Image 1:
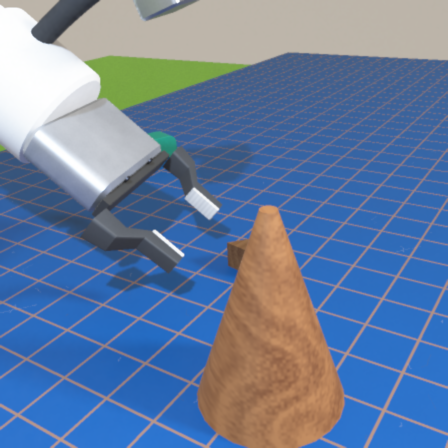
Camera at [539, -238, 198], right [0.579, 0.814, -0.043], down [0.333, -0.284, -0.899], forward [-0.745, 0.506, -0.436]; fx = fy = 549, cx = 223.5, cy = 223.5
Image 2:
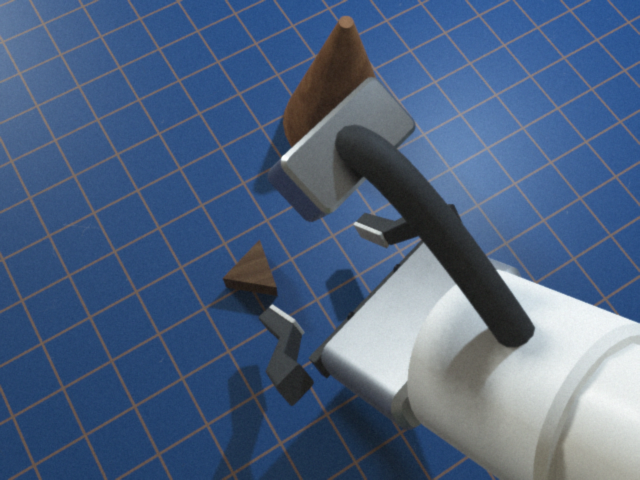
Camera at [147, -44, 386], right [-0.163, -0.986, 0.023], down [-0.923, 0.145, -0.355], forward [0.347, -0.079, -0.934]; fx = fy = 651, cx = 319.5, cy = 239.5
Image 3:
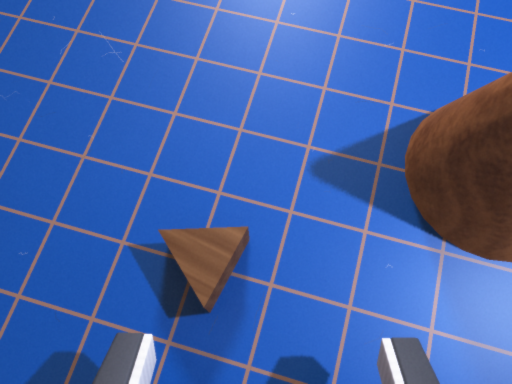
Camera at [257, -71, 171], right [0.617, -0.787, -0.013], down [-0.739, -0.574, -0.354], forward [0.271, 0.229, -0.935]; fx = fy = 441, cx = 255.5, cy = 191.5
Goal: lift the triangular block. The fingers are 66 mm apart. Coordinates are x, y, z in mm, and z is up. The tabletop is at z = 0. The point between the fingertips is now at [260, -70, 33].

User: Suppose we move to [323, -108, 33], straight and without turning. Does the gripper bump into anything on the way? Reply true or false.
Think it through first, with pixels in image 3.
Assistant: Path of the gripper's tip: [266, 348] to [483, 261]
Height above the table: 33 mm to 33 mm
Nothing is in the way.
Answer: false
